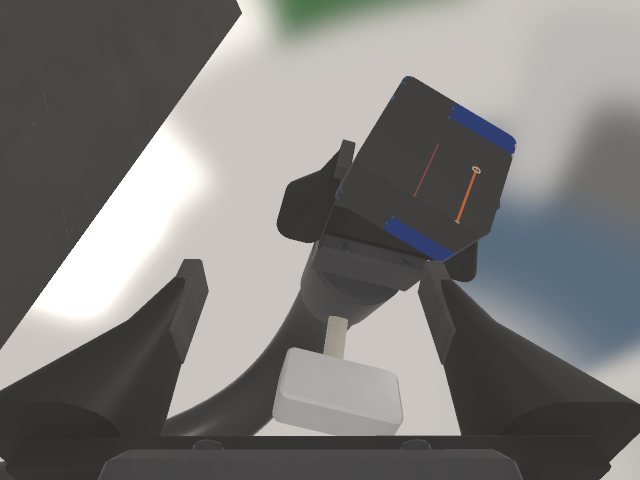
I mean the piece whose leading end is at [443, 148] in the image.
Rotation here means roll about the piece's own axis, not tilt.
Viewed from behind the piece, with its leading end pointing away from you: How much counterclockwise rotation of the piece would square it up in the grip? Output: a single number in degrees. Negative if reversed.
-16
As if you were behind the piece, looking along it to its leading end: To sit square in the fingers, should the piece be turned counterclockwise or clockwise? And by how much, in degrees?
clockwise, 16°
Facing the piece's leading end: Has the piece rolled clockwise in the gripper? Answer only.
yes
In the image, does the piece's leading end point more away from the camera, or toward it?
toward
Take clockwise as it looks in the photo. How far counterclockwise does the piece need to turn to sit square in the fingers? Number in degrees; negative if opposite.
16
